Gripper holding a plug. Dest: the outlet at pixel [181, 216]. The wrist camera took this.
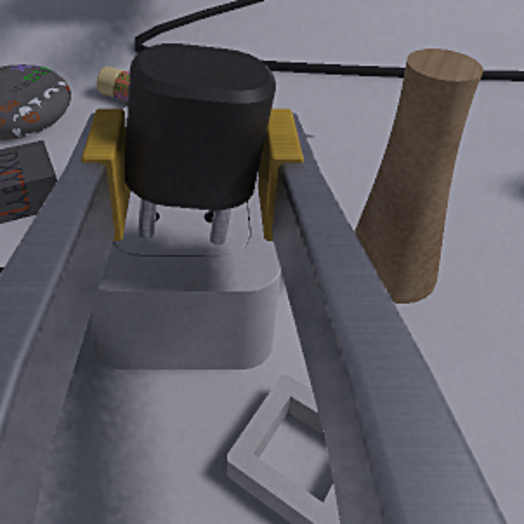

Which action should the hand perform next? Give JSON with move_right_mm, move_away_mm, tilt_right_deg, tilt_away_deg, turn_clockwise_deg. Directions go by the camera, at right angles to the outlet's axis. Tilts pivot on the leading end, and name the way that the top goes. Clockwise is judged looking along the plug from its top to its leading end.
{"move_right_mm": 0.2, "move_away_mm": 18.0, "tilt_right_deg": -7, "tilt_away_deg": -1, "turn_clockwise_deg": 0}
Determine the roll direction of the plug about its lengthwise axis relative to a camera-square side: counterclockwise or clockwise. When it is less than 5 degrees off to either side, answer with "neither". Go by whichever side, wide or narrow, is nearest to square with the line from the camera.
neither
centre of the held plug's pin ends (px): (181, 237)
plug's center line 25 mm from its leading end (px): (192, 160)
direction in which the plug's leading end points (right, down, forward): [-0.12, 0.83, 0.55]
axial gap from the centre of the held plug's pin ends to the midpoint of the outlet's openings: 8.9 mm
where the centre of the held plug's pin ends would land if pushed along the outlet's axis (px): (182, 261)
